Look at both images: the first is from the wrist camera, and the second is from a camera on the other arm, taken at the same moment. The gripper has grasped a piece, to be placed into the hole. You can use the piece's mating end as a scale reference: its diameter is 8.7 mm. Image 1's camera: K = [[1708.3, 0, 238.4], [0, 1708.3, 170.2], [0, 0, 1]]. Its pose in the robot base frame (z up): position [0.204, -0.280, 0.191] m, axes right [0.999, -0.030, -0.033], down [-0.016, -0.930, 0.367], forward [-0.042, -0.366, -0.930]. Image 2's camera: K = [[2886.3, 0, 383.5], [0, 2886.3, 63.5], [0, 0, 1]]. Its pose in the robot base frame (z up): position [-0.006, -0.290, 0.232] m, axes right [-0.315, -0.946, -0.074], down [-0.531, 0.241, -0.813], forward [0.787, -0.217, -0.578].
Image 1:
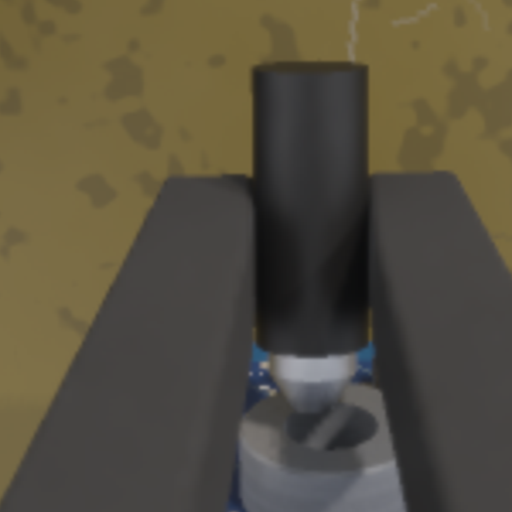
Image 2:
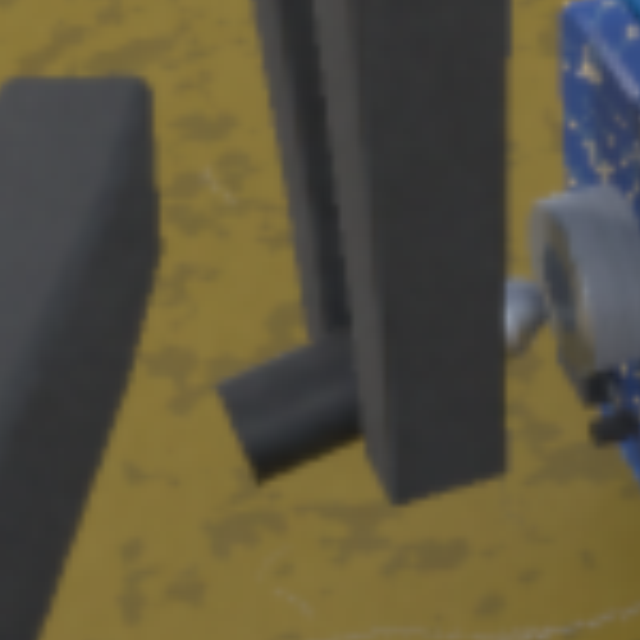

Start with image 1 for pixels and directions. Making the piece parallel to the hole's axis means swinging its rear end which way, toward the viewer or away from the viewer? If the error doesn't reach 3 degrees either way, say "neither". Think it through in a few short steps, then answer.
If it were straight, the piece would be seen about 61° from end-on
It's seen about 72° from end-on
Its rear end leans 72 - 61 = 11° away from the viewer, so its tip points toward the viewer
So: toward
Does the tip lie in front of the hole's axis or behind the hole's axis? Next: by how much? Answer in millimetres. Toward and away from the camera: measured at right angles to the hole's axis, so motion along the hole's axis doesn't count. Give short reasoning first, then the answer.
Image 1: tip at (312, 407), hole at (331, 425)
Image 2: tip at (541, 298), hole at (558, 288)
Let g be the gap along the axis, d the offset away from image 1's camera, and s the offset to the right in image 1
s ≈ -1.8 mm
In image 1 it looks 1.7 mm out along the axis: 0.87 g + 0.5 d = 1.7
In image 2 it looks 0.5 mm across the axis (down is positive): 0.74 d - 0.67 s = 0.5
Solving: g = 2.5 mm, d = -1.0 mm
So: in front, 1.0 mm
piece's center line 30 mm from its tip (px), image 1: (310, 102)
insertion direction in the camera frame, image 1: [0.03, 0.93, 0.37]
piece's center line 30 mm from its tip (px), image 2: (266, 421)
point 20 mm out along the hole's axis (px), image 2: (371, 340)
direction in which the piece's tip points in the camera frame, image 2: [0.91, -0.40, 0.09]
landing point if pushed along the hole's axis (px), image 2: (564, 292)
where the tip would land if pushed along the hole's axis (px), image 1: (313, 430)
